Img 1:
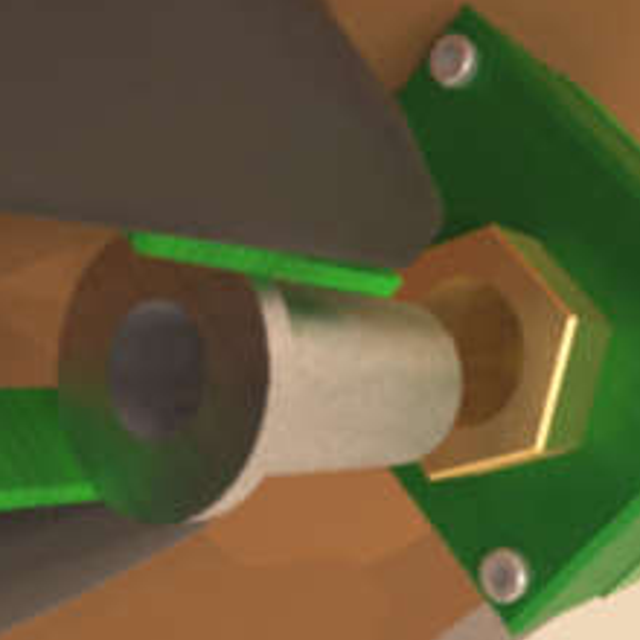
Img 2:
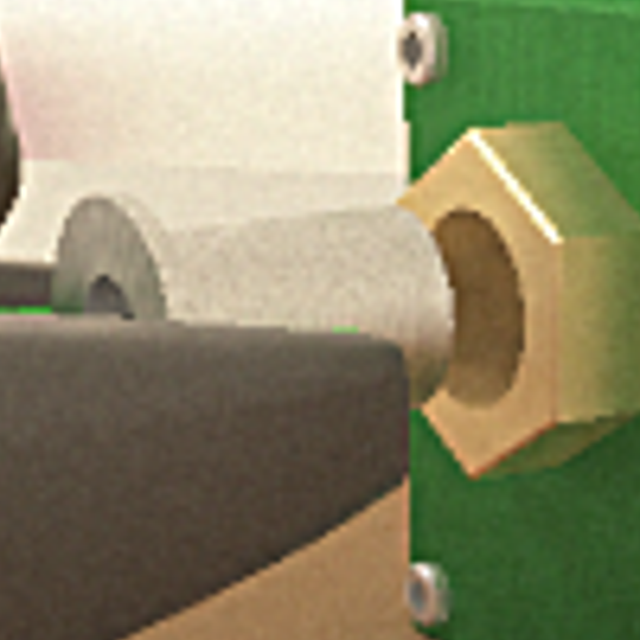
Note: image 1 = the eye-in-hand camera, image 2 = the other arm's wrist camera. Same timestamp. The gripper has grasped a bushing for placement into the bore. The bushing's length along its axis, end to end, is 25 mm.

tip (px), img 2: (398, 309)
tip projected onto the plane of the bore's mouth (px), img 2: (491, 297)
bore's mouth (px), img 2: (469, 310)
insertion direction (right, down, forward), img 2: [0.84, -0.24, 0.48]
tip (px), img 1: (393, 383)
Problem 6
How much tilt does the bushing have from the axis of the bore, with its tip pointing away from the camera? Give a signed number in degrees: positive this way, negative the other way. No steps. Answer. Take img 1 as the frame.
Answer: 0
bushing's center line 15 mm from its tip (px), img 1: (268, 377)
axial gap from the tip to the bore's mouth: 8.7 mm
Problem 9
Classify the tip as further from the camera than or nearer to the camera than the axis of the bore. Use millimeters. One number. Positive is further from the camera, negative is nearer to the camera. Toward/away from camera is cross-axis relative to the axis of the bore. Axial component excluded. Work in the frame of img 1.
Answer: 1.1
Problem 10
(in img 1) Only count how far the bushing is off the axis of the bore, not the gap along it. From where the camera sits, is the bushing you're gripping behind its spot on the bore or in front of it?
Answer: Behind
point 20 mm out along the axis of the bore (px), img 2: (252, 338)
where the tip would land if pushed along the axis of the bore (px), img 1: (448, 385)
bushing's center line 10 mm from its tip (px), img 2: (286, 323)
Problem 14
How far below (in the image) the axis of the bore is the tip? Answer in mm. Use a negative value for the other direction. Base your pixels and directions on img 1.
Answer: 3.4
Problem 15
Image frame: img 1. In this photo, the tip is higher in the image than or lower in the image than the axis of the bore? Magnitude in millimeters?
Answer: 3.4 mm lower
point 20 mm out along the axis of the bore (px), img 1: (315, 339)
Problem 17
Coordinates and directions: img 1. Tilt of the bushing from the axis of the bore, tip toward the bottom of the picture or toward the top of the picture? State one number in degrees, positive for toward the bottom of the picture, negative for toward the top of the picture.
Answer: 0
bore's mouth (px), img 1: (459, 353)
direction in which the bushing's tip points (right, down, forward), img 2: [0.85, -0.23, 0.48]
